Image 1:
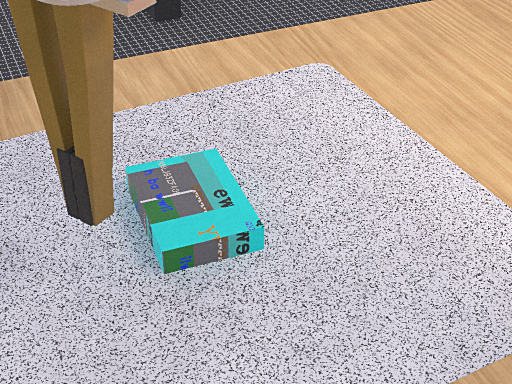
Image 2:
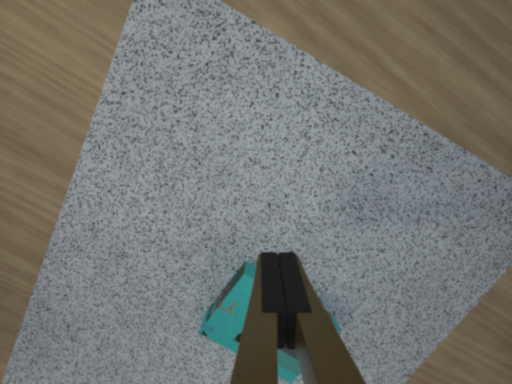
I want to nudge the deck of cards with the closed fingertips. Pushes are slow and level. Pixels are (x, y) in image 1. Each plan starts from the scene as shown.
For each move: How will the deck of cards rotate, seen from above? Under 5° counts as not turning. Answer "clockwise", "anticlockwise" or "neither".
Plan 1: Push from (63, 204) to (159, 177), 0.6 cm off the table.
clockwise
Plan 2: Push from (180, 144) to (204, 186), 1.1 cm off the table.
clockwise
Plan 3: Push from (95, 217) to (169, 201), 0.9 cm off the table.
clockwise
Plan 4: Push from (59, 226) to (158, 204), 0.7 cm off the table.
clockwise
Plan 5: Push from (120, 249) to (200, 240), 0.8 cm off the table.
anticlockwise
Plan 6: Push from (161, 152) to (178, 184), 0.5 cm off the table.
neither
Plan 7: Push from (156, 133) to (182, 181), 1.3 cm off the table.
neither
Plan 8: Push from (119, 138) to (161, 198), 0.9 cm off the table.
anticlockwise
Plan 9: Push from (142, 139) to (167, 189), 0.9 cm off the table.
anticlockwise
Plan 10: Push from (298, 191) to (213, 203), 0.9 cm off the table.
neither
